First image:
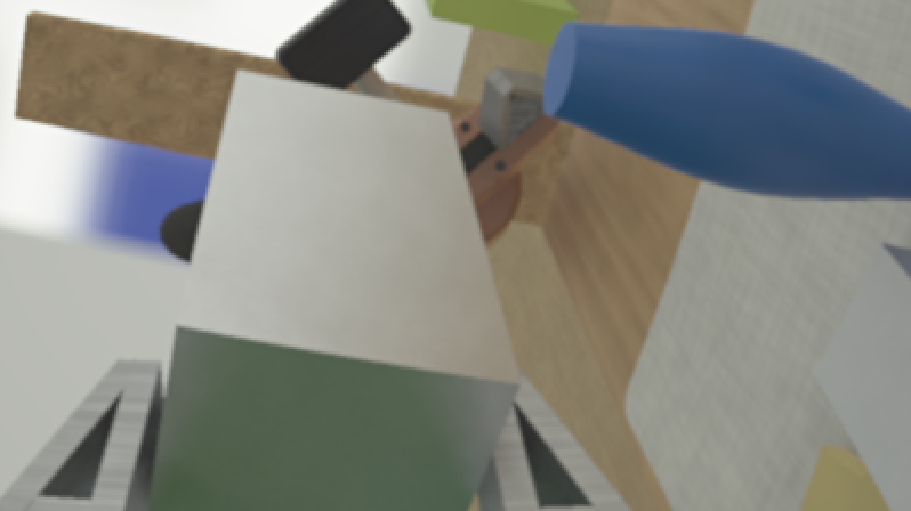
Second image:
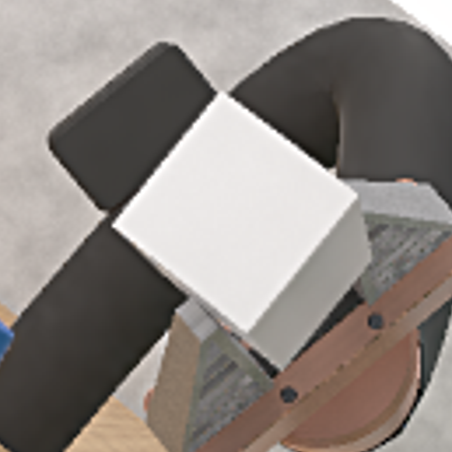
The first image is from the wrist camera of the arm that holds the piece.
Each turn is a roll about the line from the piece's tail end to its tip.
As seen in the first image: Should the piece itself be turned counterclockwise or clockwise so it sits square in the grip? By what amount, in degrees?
counterclockwise, 11 degrees
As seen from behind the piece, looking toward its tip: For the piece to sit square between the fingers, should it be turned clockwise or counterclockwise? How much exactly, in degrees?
counterclockwise, 11 degrees
